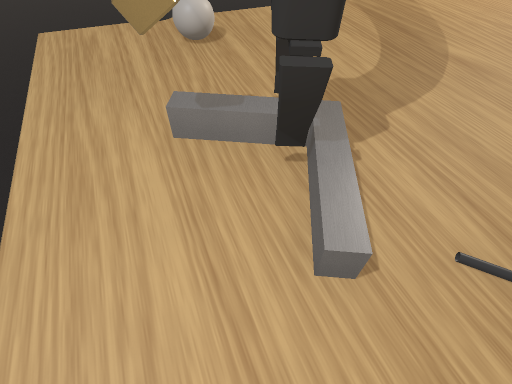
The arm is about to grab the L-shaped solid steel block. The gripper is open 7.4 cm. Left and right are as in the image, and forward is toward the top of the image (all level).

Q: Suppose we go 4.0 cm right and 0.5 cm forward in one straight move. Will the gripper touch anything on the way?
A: Yes.
